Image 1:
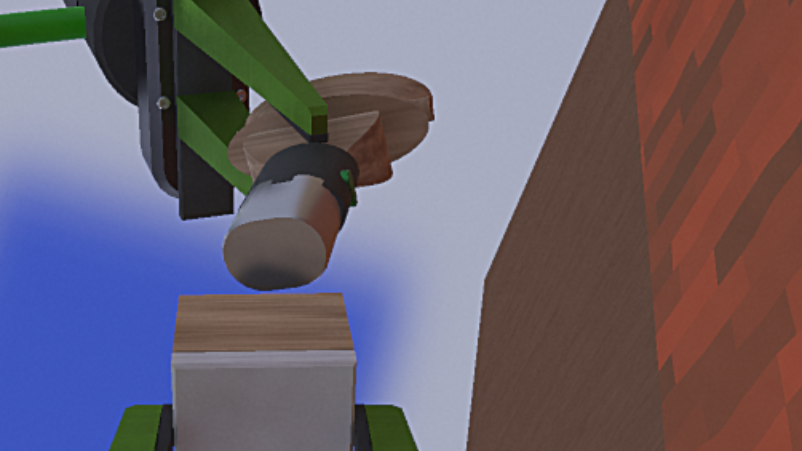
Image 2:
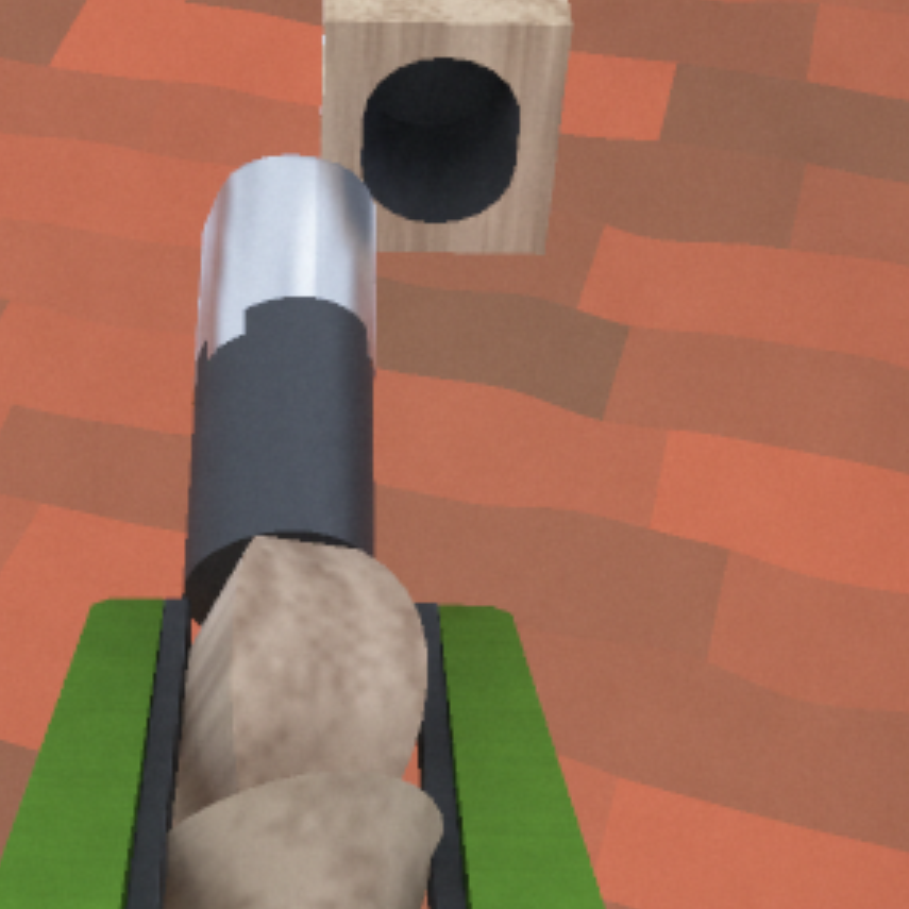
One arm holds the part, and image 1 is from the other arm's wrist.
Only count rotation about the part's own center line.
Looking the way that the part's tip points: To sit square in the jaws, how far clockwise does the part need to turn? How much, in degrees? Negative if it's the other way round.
-15

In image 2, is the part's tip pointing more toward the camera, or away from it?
Away

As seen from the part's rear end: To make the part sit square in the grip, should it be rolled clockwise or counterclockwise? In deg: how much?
15° counterclockwise

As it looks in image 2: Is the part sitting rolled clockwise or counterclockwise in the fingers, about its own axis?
Clockwise
